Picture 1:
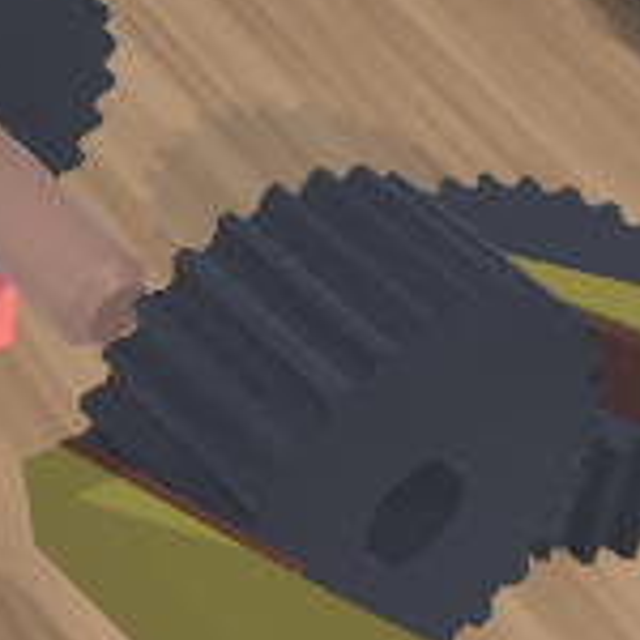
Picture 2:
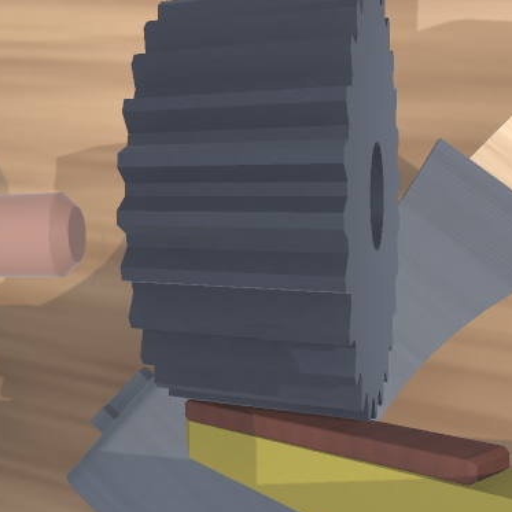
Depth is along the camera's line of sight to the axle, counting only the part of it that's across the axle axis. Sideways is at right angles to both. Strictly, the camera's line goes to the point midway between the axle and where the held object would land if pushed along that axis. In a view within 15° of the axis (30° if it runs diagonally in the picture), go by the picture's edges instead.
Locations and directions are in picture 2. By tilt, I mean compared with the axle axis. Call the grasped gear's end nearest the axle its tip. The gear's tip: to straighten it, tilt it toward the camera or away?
Toward, by 5°.
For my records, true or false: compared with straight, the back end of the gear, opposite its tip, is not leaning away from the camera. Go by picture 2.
True
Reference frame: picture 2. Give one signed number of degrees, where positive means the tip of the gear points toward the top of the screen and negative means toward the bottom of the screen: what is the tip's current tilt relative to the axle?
2
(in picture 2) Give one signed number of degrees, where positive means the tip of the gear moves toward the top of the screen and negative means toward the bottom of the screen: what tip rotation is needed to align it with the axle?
-2
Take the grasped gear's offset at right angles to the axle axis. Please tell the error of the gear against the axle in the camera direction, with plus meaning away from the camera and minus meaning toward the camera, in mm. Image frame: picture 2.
-3.6 mm
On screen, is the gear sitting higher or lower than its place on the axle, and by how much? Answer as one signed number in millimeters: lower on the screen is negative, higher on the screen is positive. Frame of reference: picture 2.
+3.9 mm
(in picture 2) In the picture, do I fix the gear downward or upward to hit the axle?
Fix it downward in the picture.
